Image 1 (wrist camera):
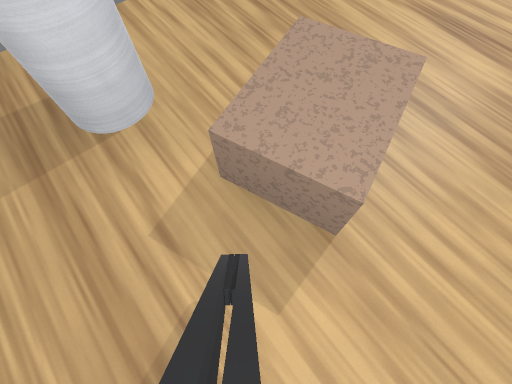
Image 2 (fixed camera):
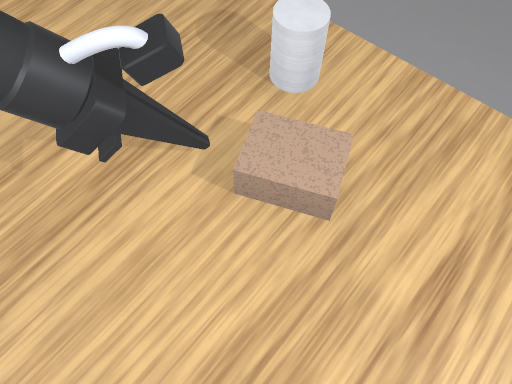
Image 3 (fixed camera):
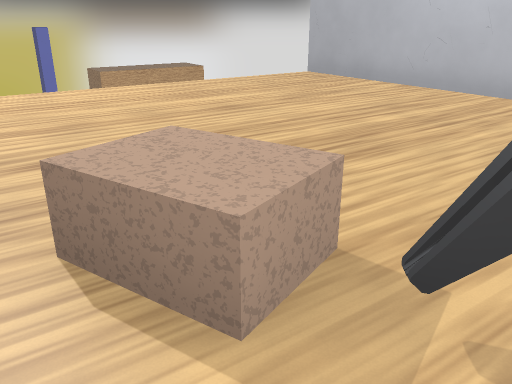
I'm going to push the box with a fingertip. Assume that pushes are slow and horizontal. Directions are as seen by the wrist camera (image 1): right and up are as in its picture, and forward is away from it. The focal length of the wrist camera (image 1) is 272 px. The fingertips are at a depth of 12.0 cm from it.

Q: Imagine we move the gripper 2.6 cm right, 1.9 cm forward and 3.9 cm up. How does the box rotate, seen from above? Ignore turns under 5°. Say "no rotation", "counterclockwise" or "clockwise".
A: no rotation

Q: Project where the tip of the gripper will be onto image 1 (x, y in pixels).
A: (288, 173)

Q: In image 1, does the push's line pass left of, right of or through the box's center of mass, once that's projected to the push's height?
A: Through it

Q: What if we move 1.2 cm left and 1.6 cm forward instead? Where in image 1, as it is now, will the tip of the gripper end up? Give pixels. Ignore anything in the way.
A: (214, 252)

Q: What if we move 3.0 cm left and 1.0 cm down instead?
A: (167, 282)

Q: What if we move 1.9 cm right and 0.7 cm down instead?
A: (279, 276)
